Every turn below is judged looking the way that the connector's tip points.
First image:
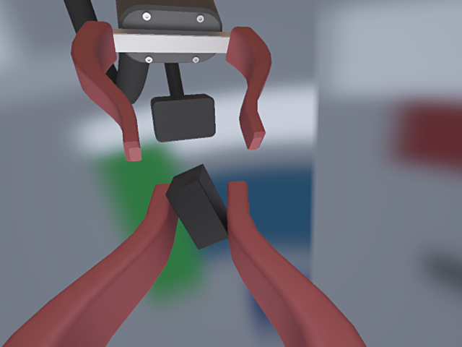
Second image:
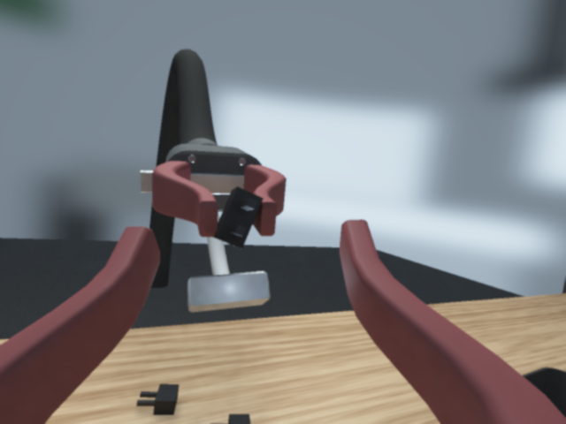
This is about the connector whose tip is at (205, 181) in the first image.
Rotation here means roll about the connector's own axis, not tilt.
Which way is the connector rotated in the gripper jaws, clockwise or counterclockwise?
counterclockwise

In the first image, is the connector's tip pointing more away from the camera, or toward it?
away

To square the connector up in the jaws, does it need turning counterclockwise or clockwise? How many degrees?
clockwise, 22.8 deg
